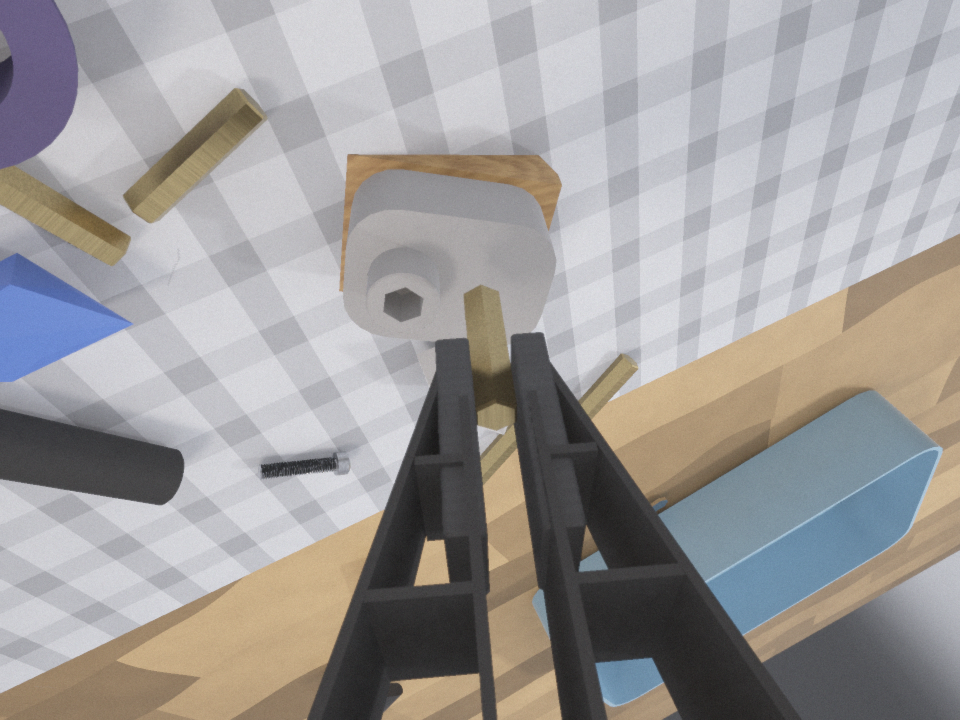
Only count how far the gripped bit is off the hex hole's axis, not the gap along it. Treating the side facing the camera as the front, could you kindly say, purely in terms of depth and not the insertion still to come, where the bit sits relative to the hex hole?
In front of it
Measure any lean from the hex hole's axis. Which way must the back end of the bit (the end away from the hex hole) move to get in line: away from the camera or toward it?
Toward it
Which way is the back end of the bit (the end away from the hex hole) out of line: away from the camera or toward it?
Away from the camera
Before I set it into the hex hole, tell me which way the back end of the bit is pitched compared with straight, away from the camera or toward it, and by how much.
Away from the camera by 3°
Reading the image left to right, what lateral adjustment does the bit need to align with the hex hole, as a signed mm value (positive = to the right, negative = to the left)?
-17 mm
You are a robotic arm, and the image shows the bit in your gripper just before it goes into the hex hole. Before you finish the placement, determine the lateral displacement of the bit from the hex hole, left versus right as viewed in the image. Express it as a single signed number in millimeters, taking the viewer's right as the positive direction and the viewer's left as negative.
+17 mm
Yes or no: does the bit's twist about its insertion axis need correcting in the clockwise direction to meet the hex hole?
Yes
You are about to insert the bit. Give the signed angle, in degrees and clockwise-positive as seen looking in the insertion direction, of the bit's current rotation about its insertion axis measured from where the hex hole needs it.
-13°
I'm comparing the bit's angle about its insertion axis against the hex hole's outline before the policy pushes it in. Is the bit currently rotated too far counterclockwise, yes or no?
Yes.
